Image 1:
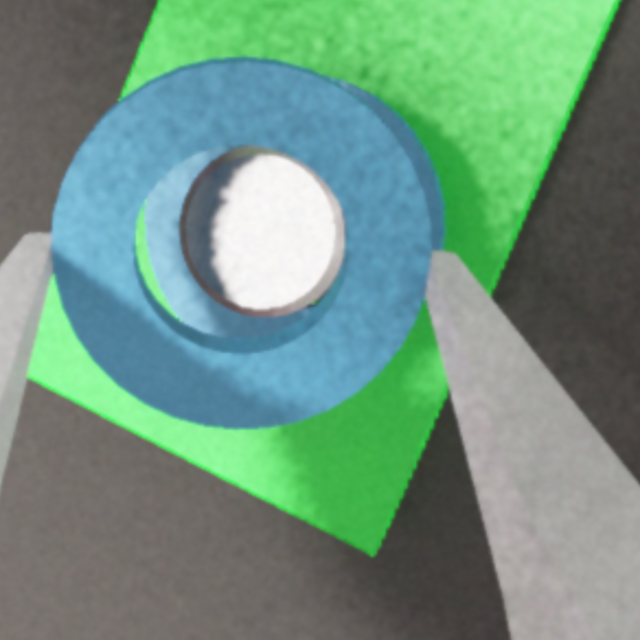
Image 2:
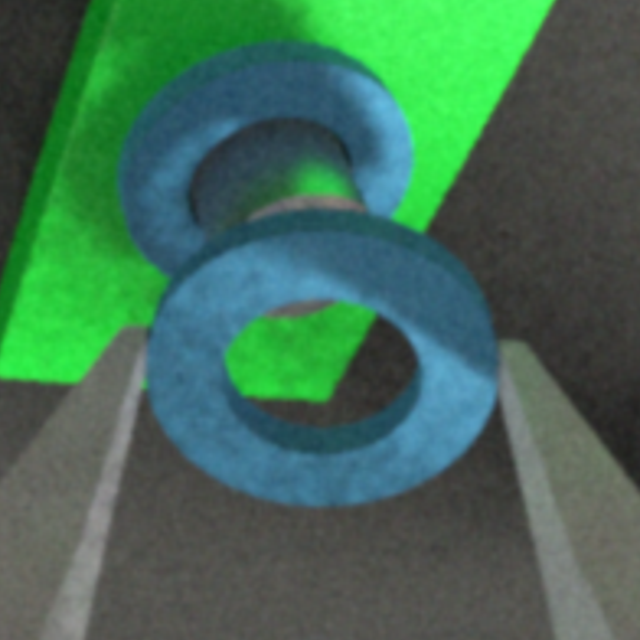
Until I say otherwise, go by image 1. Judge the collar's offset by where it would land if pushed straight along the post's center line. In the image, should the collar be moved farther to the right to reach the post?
No
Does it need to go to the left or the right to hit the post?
left
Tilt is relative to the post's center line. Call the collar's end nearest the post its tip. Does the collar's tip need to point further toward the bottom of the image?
Yes
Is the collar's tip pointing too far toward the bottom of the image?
No
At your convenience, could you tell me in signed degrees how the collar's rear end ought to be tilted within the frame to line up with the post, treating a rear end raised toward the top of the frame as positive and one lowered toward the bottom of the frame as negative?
+10.6°
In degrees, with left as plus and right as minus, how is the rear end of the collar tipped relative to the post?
-15.9°
